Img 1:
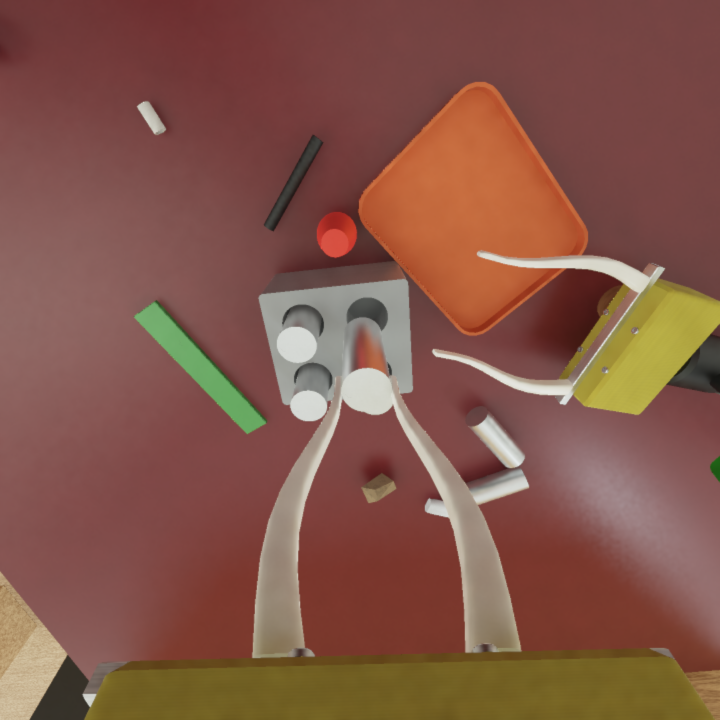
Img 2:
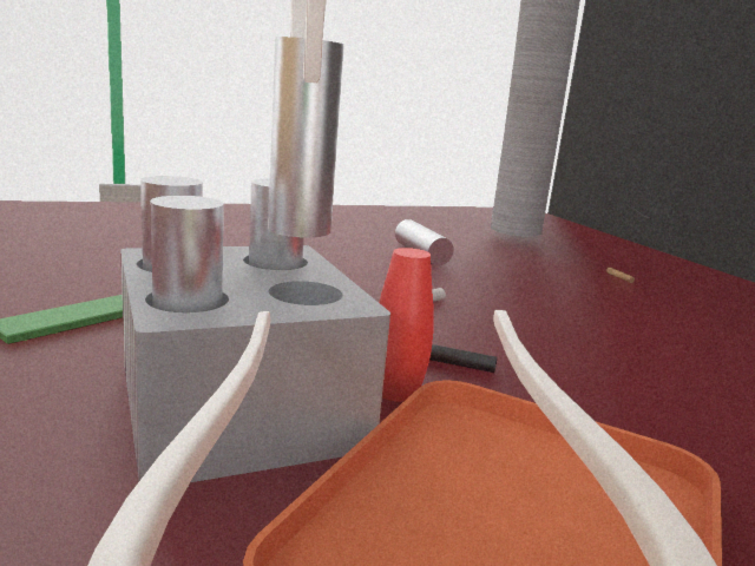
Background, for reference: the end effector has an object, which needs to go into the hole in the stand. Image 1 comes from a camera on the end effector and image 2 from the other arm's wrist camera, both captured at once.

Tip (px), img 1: (362, 335)
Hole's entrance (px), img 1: (367, 317)
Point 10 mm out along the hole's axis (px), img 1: (367, 322)
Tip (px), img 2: (299, 229)
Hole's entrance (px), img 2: (306, 292)
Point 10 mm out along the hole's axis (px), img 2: (307, 268)
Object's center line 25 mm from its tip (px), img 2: (303, 164)
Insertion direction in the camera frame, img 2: [-0.09, 0.95, 0.30]
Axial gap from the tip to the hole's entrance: 24.1 mm
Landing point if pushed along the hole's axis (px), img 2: (296, 289)
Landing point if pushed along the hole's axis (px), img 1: (361, 321)

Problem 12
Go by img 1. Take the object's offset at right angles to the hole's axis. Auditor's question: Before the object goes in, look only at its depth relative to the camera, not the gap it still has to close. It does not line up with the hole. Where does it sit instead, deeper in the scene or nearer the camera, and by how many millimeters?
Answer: Deeper in the scene, 2.7 mm

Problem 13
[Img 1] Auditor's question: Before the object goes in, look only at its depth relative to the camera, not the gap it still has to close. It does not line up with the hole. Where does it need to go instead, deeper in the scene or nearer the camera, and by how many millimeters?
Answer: Nearer the camera, 2.7 mm

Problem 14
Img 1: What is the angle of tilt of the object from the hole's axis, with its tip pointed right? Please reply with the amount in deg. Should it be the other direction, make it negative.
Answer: 0
